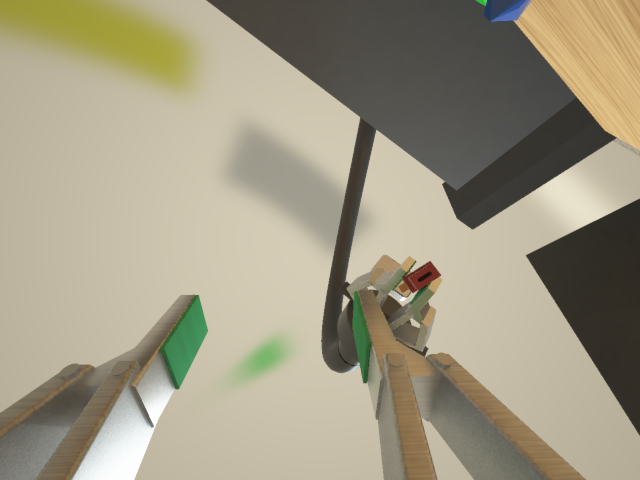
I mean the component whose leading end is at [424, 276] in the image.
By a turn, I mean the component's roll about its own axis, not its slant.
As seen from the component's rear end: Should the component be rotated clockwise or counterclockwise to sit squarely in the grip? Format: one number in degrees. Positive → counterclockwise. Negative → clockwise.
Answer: -18

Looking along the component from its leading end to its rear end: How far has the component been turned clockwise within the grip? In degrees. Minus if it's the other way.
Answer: 18

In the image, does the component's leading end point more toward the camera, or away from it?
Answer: Toward
